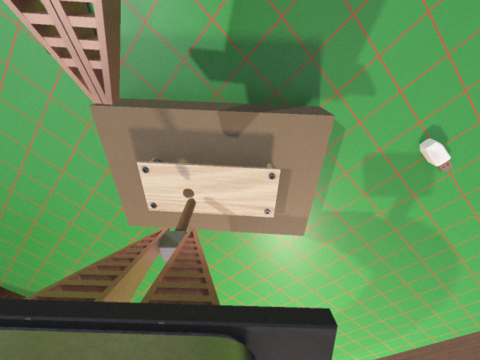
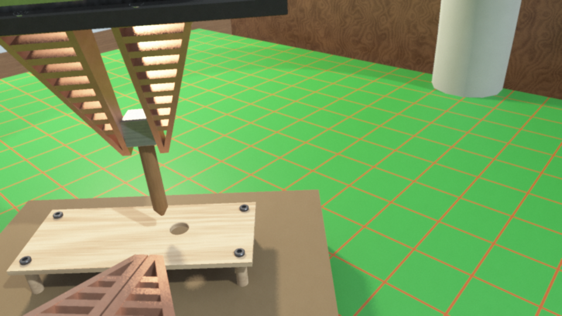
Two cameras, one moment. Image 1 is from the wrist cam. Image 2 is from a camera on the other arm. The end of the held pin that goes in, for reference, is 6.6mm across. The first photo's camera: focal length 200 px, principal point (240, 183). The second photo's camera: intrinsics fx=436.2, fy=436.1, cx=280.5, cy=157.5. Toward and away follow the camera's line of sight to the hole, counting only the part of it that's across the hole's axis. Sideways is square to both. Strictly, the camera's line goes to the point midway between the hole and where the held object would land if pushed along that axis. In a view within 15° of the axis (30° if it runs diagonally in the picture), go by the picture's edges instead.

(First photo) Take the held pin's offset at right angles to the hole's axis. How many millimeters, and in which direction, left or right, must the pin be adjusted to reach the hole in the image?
4.7 mm, left
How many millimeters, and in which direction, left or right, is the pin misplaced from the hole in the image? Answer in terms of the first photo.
4.7 mm, right
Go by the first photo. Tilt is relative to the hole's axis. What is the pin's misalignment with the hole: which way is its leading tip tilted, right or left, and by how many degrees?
Left, 2 degrees
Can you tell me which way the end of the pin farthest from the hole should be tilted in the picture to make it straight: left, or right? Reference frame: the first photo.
Left
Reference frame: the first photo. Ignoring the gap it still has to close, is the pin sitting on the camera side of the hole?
Yes
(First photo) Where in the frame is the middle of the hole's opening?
(188, 193)
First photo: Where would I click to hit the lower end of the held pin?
(192, 199)
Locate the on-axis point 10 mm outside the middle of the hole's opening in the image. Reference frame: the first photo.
(184, 200)
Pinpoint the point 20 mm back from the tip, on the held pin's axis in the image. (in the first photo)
(185, 217)
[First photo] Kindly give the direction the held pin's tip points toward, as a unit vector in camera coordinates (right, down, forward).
[0.02, -0.52, 0.85]
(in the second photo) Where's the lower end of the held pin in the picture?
(162, 214)
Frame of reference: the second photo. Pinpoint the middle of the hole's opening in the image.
(179, 228)
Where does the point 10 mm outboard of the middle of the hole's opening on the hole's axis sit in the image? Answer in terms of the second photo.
(175, 211)
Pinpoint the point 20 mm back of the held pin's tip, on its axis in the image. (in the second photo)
(153, 176)
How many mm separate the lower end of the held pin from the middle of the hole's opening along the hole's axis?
9.4 mm
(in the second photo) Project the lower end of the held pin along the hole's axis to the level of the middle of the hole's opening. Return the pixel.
(165, 230)
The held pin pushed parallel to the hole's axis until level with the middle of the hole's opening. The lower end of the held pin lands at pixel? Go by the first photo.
(195, 192)
